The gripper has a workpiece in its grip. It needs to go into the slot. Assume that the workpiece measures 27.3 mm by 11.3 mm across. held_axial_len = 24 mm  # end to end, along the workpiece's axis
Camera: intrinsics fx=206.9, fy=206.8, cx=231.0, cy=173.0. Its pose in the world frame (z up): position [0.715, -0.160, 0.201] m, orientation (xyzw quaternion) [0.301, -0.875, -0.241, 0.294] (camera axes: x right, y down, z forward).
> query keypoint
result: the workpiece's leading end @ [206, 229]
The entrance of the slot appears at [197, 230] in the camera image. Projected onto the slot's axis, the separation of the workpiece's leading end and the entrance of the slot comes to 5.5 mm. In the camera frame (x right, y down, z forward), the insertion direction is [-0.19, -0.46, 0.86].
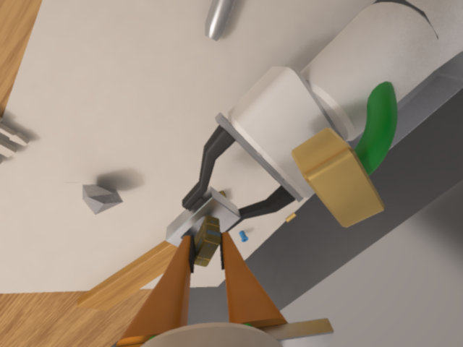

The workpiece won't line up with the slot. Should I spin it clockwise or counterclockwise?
Spin it 22° clockwise.
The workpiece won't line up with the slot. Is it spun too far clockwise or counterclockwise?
It's spun 22° too far counterclockwise.
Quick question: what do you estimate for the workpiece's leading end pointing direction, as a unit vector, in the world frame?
[-0.35, -0.03, -0.94]
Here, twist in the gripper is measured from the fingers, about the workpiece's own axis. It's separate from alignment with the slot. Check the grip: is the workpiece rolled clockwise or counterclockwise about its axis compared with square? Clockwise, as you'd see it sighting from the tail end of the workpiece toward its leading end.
clockwise
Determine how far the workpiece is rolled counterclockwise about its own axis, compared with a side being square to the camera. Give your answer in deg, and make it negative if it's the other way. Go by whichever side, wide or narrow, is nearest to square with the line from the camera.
-21
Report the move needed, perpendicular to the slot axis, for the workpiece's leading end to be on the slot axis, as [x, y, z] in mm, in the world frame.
[1.8, 8.9, -0.4]
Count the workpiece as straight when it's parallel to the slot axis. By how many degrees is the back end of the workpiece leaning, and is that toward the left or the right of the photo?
5°, toward the left.
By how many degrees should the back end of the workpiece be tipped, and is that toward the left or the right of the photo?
5°, toward the right.
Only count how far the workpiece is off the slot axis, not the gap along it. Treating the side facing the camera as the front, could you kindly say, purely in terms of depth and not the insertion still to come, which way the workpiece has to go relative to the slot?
Toward the back
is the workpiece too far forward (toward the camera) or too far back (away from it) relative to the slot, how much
too far forward, 5 mm
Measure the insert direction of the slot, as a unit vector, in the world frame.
[-0.27, 0.01, -0.96]
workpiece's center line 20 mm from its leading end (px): [206, 248]
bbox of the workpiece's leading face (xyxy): [195, 215, 218, 241]
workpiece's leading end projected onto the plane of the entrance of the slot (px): [205, 224]
